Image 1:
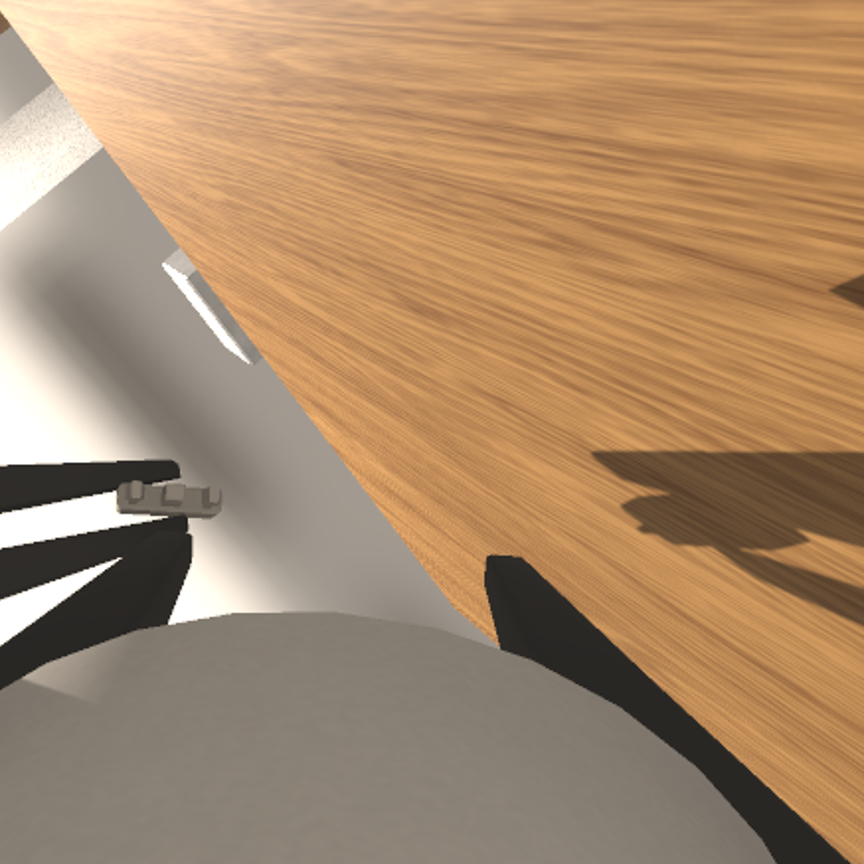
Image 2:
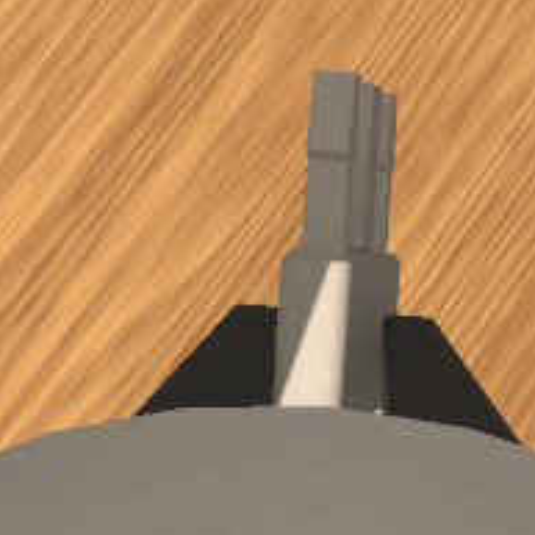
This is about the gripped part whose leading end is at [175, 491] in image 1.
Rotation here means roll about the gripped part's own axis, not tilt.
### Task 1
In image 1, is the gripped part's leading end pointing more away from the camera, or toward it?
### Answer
Toward
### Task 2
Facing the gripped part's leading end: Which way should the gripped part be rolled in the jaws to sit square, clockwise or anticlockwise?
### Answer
Anticlockwise
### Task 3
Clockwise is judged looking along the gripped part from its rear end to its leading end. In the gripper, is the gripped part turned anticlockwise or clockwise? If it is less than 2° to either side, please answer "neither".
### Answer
Anticlockwise
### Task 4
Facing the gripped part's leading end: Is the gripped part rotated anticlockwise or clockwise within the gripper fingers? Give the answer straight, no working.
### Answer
Clockwise
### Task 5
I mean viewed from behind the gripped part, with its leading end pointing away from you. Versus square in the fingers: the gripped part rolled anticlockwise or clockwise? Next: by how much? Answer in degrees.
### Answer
Anticlockwise, 12.7°
